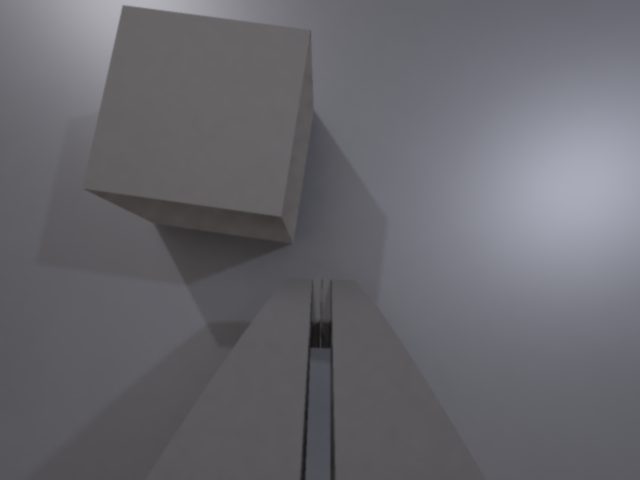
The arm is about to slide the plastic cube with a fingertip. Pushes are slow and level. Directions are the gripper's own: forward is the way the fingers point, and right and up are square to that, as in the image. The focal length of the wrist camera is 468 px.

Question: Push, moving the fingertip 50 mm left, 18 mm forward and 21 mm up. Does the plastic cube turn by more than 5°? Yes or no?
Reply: Yes

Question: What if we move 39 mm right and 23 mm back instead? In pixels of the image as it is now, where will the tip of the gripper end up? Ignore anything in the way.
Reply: (502, 359)

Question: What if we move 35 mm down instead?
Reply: (319, 386)

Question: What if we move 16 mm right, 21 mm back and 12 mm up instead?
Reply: (398, 306)

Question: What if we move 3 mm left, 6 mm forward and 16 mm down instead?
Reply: (311, 323)

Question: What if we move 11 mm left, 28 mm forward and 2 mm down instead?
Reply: (287, 239)

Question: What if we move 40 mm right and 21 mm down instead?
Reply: (462, 354)
